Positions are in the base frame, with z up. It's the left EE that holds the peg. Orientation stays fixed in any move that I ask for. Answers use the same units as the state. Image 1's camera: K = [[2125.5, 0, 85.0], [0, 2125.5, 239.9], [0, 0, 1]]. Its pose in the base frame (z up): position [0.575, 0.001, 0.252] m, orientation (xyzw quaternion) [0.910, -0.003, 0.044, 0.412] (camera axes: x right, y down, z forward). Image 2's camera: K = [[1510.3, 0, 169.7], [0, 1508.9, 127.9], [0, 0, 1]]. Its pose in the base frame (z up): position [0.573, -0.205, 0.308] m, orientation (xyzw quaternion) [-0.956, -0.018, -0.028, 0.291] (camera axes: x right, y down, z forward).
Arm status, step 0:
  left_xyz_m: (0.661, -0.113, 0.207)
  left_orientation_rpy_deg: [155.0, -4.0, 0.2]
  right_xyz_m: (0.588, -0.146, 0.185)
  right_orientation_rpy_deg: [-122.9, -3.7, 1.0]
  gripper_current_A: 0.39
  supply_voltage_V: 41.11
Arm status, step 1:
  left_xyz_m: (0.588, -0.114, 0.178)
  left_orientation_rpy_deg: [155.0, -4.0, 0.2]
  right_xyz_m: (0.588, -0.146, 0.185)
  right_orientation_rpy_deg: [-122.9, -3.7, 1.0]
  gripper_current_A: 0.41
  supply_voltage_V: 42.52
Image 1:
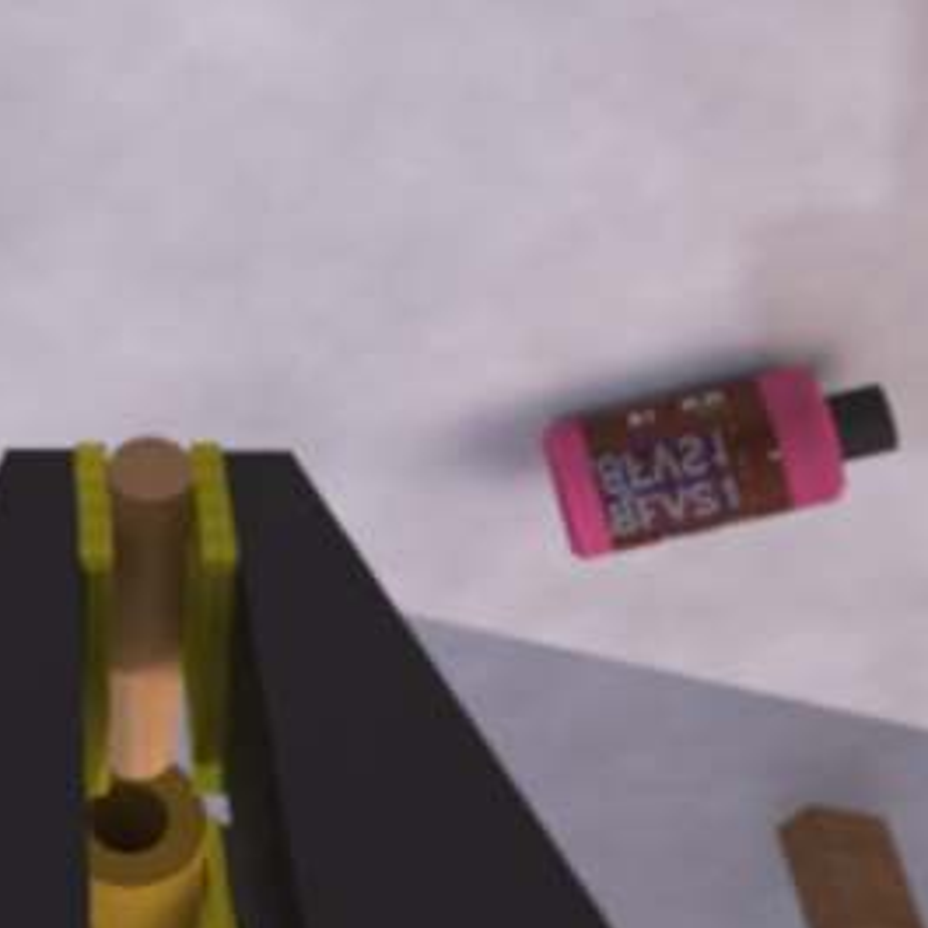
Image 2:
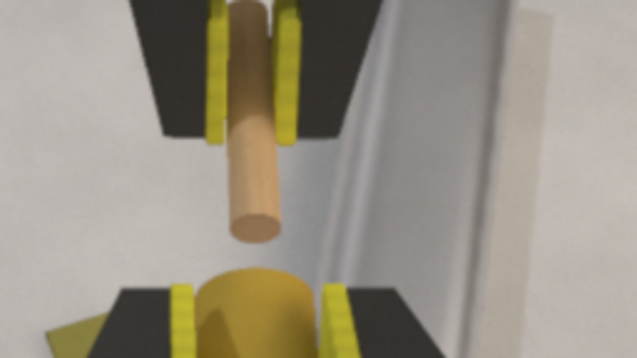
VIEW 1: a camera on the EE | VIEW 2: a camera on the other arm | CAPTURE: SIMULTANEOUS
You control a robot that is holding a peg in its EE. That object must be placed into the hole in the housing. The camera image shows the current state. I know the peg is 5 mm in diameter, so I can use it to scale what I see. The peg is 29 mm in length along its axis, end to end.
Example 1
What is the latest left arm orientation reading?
[155.0, -4.0, 0.2]
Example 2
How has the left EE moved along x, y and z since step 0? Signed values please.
(-0.073, -0.001, -0.029)
